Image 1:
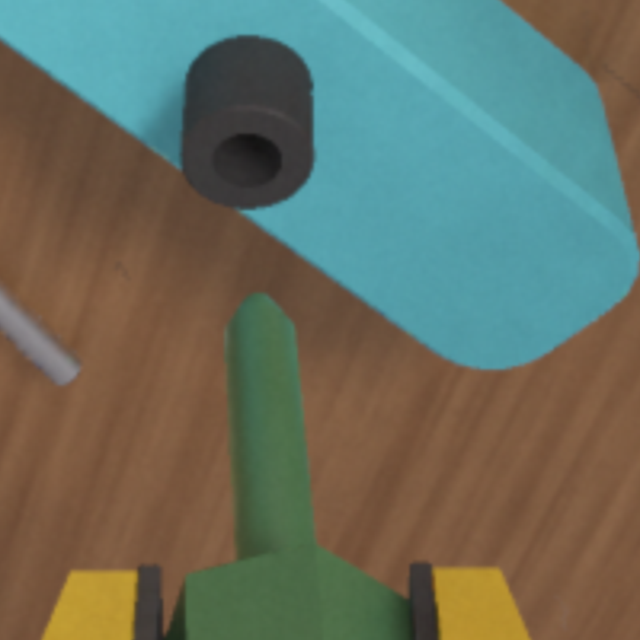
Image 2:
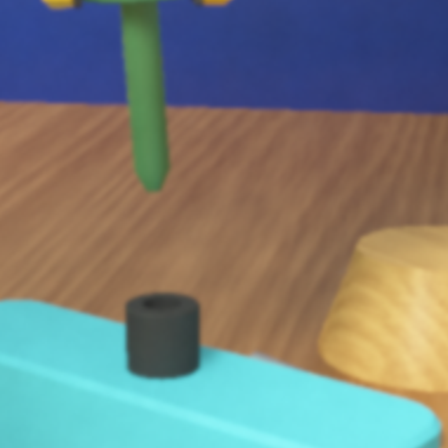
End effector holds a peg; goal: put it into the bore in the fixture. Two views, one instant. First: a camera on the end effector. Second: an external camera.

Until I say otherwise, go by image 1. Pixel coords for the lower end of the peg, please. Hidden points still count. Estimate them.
(257, 304)
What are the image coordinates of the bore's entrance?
(247, 160)
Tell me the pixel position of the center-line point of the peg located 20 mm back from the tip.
(269, 468)
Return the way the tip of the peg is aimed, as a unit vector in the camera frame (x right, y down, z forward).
[-0.07, -0.49, 0.87]
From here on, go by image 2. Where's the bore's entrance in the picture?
(162, 303)
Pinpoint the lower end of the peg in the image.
(154, 190)
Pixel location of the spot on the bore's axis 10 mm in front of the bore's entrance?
(161, 253)
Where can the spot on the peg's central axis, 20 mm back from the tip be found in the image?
(145, 83)
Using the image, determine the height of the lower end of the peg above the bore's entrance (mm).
22
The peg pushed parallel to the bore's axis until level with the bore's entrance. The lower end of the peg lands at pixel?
(156, 305)
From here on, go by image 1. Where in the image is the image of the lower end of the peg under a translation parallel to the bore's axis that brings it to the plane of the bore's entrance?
(258, 153)
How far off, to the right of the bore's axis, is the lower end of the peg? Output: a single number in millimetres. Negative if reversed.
1
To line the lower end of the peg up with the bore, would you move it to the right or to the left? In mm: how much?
1 mm left
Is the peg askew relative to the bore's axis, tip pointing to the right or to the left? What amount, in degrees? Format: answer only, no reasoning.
4° left
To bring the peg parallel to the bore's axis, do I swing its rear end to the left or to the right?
Left
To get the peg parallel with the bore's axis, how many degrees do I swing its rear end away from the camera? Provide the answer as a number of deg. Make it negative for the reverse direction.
0
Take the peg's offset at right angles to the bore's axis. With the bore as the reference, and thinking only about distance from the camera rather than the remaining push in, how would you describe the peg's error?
Closer to the camera than the target
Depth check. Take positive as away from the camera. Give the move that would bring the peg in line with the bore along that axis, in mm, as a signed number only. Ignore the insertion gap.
+1
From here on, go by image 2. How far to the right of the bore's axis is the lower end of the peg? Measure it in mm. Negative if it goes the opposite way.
-1
